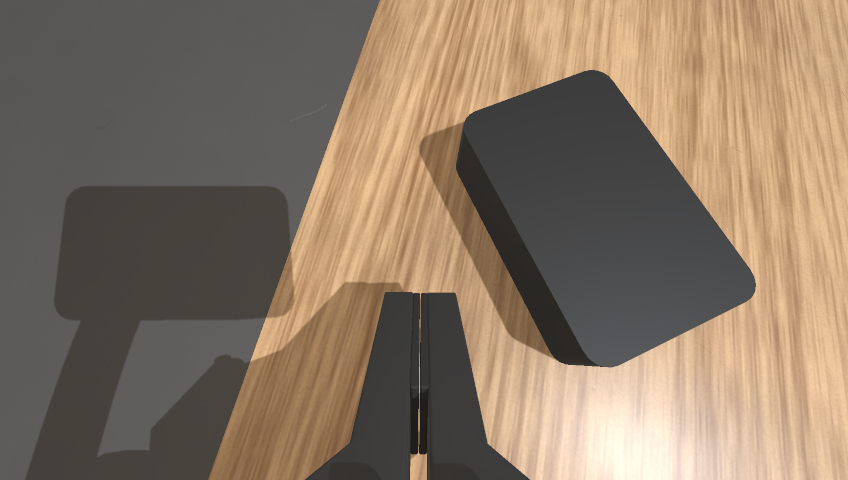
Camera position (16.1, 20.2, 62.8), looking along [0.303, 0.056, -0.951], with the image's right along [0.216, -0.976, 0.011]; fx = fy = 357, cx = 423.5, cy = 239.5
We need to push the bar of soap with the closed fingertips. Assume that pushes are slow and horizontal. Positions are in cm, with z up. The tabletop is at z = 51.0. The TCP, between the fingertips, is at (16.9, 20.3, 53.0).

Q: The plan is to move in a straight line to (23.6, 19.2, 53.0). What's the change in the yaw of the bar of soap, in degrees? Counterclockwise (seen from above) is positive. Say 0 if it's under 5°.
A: -25
